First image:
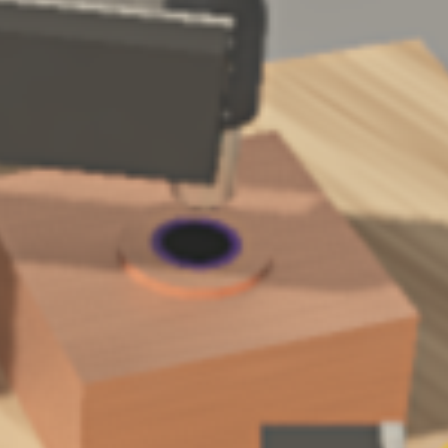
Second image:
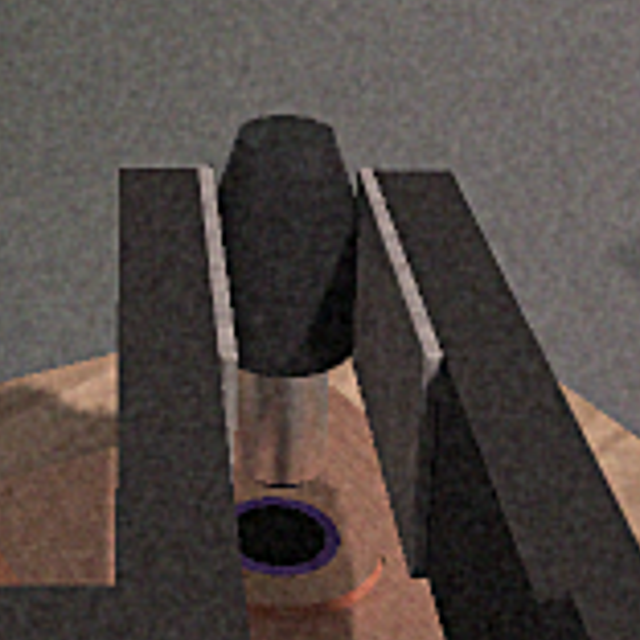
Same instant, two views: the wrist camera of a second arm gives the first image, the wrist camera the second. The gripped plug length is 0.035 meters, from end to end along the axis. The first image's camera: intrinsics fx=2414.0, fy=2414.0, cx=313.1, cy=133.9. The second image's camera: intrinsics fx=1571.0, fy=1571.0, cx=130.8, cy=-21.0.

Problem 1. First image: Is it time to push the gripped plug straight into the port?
Yes. It's lined up and straight, so guide it straight in.

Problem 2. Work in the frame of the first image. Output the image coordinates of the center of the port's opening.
(196, 243)

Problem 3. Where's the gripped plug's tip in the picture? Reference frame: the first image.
(201, 197)

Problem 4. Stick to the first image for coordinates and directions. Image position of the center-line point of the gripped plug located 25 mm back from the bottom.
(214, 28)

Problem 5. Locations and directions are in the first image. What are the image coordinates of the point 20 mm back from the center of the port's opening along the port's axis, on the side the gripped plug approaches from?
(204, 114)

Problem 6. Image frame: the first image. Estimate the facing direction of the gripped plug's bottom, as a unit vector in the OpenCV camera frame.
[-0.09, 0.85, 0.52]

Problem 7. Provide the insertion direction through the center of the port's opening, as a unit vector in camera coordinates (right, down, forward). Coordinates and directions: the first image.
[-0.08, 0.84, 0.53]

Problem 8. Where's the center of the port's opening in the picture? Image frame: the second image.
(277, 535)

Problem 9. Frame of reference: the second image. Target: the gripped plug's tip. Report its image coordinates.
(280, 469)

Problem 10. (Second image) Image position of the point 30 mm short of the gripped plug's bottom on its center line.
(285, 183)

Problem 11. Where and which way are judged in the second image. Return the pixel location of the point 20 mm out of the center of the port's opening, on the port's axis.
(284, 354)

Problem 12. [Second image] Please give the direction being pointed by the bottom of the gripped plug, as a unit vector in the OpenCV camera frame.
[0.01, 0.96, 0.29]

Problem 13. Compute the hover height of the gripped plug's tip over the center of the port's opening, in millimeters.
7.3 mm

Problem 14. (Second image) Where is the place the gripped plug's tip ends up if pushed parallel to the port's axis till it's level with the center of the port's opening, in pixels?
(277, 533)

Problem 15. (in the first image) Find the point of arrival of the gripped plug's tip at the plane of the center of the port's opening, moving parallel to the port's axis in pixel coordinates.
(197, 243)
